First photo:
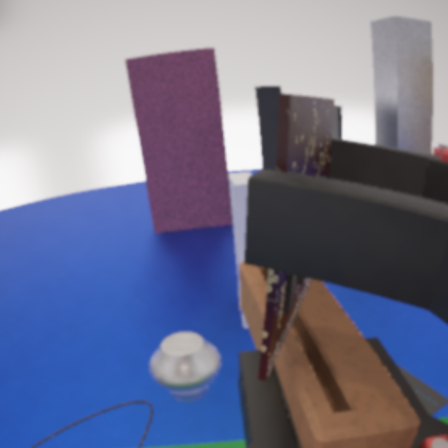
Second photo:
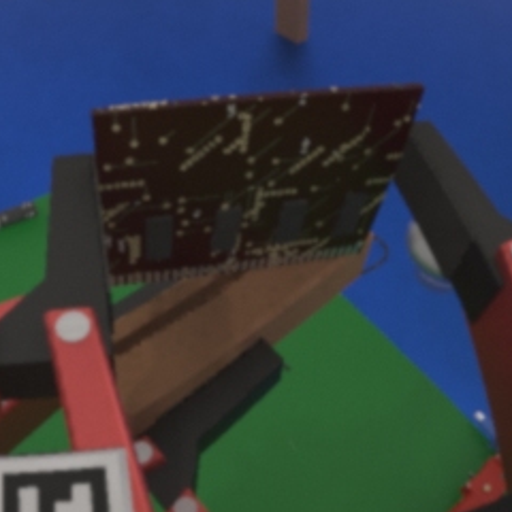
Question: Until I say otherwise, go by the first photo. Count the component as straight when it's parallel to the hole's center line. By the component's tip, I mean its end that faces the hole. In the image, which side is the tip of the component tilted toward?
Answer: Left

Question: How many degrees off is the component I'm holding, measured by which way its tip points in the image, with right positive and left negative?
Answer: -4°

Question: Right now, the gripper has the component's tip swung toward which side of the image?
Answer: Left

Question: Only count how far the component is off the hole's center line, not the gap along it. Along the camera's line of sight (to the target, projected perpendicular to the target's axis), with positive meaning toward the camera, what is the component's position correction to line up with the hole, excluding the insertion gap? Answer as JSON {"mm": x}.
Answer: {"mm": 3.2}

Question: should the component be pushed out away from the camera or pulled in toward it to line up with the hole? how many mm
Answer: pulled in toward the camera, 3.2 mm

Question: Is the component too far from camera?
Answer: Yes

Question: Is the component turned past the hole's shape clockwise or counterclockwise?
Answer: clockwise

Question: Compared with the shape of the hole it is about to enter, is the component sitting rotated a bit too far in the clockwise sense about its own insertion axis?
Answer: Yes
